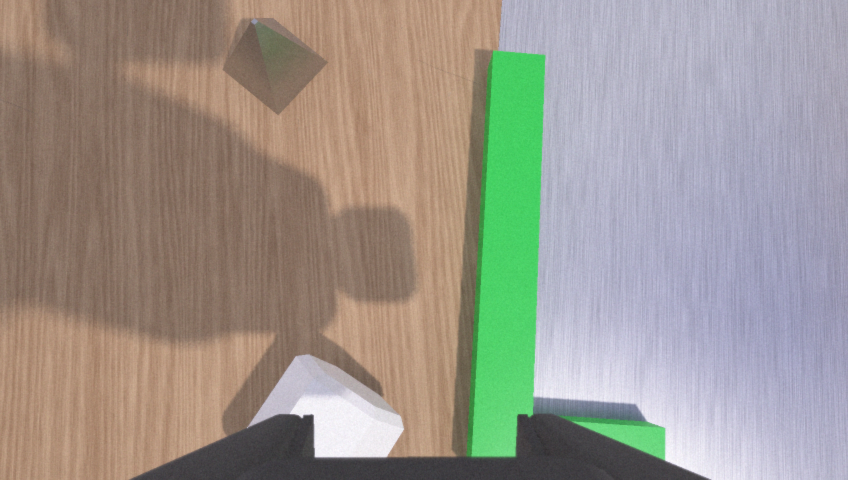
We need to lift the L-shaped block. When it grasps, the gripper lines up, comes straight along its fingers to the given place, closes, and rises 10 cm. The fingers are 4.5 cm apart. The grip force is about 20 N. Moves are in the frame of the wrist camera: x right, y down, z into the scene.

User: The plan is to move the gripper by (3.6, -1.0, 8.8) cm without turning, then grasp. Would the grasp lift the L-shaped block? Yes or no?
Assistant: Yes

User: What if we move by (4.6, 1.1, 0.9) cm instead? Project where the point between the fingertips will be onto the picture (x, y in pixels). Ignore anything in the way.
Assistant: (606, 468)

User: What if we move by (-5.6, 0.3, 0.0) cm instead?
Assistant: (166, 447)
